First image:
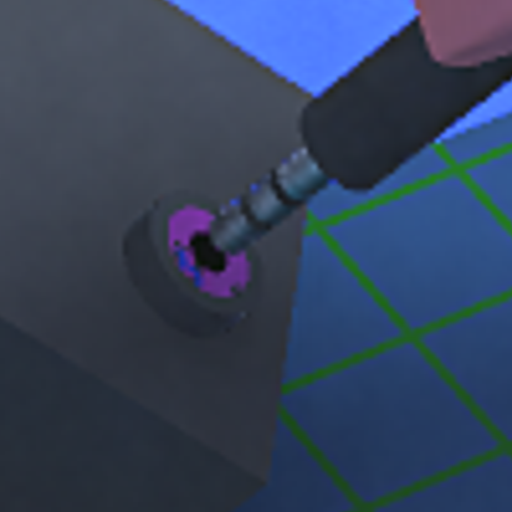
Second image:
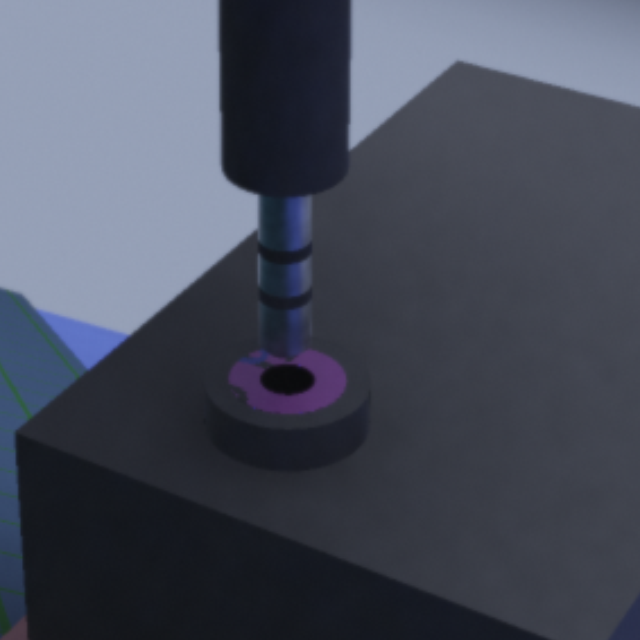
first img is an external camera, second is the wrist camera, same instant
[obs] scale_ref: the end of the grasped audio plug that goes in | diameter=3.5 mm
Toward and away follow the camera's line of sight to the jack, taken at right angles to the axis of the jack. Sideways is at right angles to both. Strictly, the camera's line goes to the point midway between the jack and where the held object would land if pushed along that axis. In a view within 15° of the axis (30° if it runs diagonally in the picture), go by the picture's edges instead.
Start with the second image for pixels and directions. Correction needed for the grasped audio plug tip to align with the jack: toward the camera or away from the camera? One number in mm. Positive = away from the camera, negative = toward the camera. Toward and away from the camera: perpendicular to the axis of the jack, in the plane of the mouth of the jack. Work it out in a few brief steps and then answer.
The second image: tip at (285, 348), jack at (287, 379)
The first image: tip at (221, 239), jack at (208, 252)
Let g be the gap along the axis, d the offset away from the second image's camera, and s the offset to the right in the second image
s ≈ -0.2 mm
In the second image it looks 2.1 mm out along the axis: 0.82 g + 0.57 d = 2.1
In the first image it looks 1.4 mm out along the axis: 0.8 g - 0.51 d + 0.31 s = 1.4
Solving: g = 2.2 mm, d = 0.6 mm
Answer: -0.6
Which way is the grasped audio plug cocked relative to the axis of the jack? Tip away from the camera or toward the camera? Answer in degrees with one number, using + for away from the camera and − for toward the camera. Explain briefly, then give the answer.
If it were straight, the grasped audio plug would be seen about 56° from end-on
It's seen about 55° from end-on
Its rear end leans 56 - 55 = 1° toward the camera, so its tip points away from the camera
Answer: 1
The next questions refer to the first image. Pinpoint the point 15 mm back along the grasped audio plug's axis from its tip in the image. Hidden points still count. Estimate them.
(349, 138)
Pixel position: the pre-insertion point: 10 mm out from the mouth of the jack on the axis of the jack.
(290, 184)
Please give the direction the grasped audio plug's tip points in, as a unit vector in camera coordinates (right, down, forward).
[-0.57, 0.39, 0.72]
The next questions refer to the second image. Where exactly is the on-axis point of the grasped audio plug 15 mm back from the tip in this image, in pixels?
(284, 151)
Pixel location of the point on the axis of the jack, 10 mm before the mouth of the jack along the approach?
(289, 251)
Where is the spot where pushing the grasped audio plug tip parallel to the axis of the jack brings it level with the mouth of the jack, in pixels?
(284, 375)
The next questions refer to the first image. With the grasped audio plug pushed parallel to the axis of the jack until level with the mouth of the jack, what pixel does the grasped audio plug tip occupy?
(203, 254)
